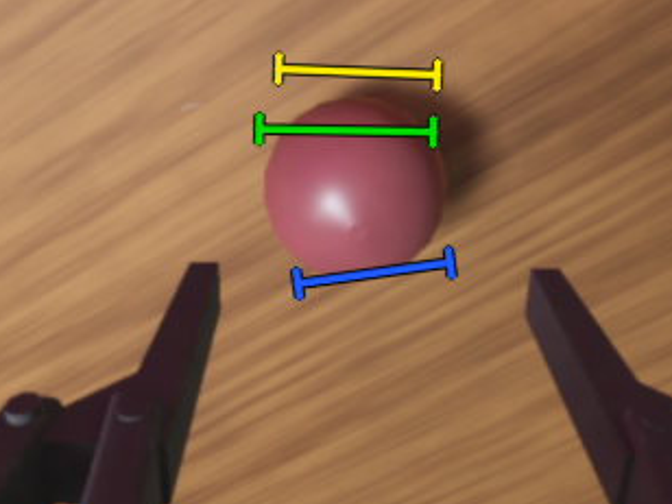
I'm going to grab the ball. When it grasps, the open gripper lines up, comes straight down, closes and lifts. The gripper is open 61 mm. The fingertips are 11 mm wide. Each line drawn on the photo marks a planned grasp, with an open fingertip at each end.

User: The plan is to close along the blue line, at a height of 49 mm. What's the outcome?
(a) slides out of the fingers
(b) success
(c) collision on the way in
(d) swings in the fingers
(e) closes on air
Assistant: a
